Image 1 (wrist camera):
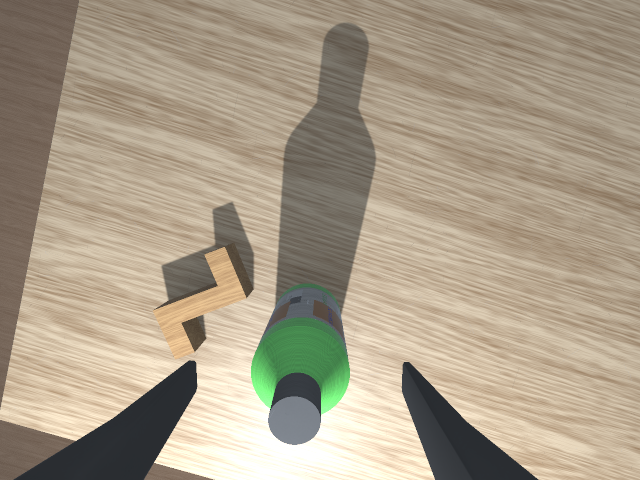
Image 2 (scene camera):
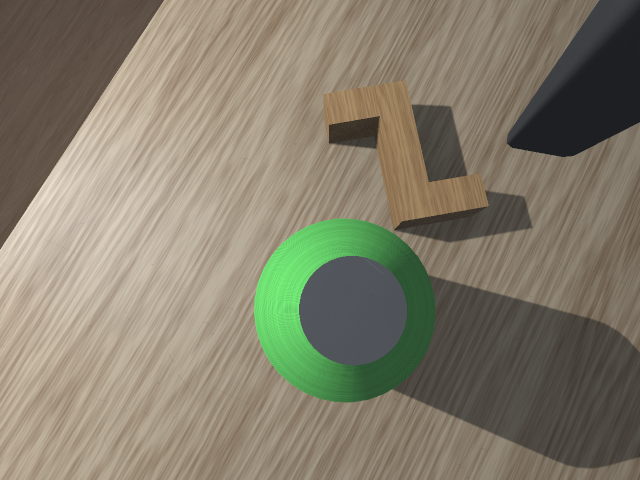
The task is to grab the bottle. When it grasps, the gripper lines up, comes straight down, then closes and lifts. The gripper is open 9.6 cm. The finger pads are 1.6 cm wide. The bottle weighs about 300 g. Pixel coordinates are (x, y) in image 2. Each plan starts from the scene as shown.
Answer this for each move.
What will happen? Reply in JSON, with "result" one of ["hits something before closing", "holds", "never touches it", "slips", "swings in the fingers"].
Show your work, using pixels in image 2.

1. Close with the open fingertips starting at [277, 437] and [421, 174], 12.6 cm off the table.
Way in: clear.
The fingers overlap it by 2.5 cm from their tips.
Width at the pads: 2.9 cm
Once gripped, the pads press on it about 20° from head-on.
Weight: about 300 g
Center of mass: [340, 306], 0.1 cm horizontally from the middle of where it's gripped
The pads can hold that.
Answer: {"result": "holds"}

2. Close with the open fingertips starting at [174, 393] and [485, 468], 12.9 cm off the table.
Way in: clear.
Between the pads: nothing. They close 1.5 cm to the side of it.
Answer: {"result": "never touches it"}
